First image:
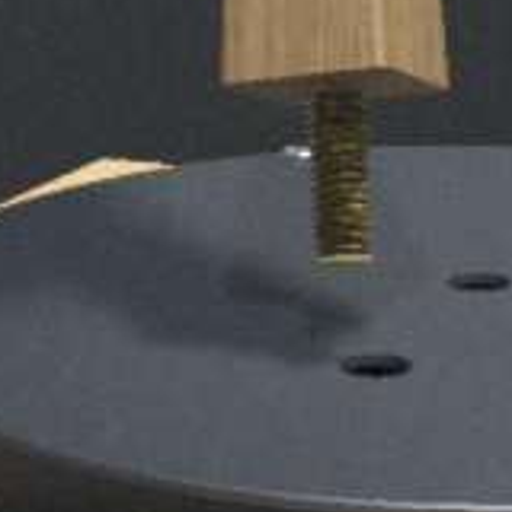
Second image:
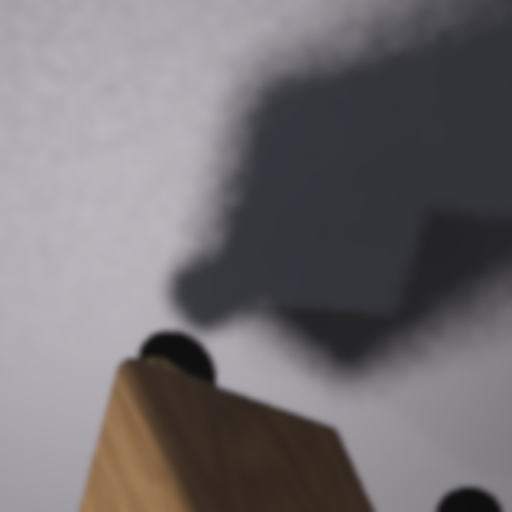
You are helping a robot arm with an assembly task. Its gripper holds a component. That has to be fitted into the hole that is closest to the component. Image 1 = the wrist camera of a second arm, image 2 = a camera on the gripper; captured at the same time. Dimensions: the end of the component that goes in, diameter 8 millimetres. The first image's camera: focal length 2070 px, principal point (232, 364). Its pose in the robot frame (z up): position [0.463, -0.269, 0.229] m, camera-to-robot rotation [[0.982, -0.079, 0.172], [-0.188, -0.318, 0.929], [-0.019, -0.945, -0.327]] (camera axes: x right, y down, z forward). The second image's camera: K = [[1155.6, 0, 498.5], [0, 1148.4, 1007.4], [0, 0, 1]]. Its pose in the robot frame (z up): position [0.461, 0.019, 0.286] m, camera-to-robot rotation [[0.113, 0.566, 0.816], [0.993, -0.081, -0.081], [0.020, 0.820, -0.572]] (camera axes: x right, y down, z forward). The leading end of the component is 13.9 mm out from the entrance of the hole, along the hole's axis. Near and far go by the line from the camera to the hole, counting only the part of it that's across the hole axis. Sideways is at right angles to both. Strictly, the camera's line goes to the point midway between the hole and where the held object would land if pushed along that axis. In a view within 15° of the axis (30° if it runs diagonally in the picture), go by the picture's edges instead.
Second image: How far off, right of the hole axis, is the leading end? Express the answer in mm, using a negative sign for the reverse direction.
-1.6

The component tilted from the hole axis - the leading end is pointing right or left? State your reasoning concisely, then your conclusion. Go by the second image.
Leading end at (155, 393)
20 mm back along its center line: (197, 488)
If it were straight, that would be at (126, 494)
The difference has a component of 67.7 px right
At about 10.64 px/mm, that's 67.7 / 10.64 = 6.4 mm
Its tail end leans asin(6.4 / 20) = 19° that way, so its leading end points left
So: Left

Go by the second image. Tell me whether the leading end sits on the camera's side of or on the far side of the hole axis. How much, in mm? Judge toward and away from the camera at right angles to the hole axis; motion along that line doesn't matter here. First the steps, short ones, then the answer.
The second image: leading end at (155, 393), hole at (177, 370)
The first image: leading end at (342, 262), hole at (375, 365)
Let g be the gap along the axis, d the offset away from the second image's camera, and s the offset to the right in the second image
s ≈ -1.6 mm
In the second image it looks 3.1 mm out along the axis: 0.48 g + 0.88 d + 0.01 s = 3.1
In the first image it looks 13.1 mm out along the axis: 0.94 g - 0.11 d + 0.31 s = 13.1
Solving: g = 14.0 mm, d = -4.1 mm
So: 4.1 mm to the camera's side
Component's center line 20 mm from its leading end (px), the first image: (337, 106)
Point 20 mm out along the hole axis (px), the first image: (376, 216)
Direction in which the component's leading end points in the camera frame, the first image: [0.03, 1.00, -0.03]
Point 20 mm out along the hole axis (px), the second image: (152, 459)
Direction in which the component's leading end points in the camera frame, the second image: [-0.37, -0.77, 0.52]
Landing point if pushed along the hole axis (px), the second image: (173, 333)
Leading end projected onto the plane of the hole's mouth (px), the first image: (342, 365)

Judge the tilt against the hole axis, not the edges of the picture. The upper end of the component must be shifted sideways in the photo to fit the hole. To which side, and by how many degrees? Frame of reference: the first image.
Right, 2°

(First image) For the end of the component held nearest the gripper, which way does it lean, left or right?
left

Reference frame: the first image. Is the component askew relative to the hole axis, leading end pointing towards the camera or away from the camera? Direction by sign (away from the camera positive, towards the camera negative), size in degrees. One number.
-21
